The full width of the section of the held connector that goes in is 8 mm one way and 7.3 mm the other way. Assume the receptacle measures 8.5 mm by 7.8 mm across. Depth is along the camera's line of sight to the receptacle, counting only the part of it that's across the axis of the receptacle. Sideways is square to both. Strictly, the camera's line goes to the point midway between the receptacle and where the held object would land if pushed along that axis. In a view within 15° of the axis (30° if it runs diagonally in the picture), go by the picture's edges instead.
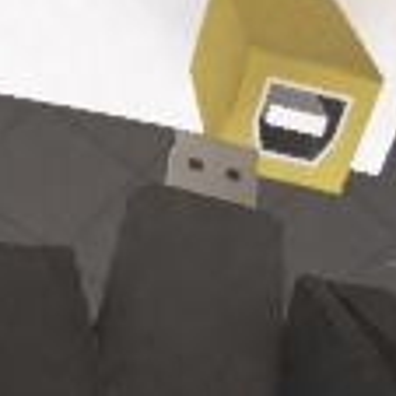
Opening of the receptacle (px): (298, 124)
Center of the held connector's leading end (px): (209, 168)
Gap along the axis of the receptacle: 8.8 mm
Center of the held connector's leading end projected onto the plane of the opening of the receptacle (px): (200, 125)
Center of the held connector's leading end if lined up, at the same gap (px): (314, 166)
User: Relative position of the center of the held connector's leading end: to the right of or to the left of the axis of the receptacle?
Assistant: Left
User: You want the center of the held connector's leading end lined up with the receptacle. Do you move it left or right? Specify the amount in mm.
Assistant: 10.0 mm right
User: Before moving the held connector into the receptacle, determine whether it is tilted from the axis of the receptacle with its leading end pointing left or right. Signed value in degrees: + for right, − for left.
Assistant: 10.7
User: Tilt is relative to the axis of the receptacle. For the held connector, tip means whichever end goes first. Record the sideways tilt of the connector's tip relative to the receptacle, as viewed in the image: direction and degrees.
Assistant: Right, 10.7°
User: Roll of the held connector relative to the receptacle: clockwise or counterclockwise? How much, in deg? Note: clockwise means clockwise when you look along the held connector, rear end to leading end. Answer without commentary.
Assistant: 2.4° counterclockwise
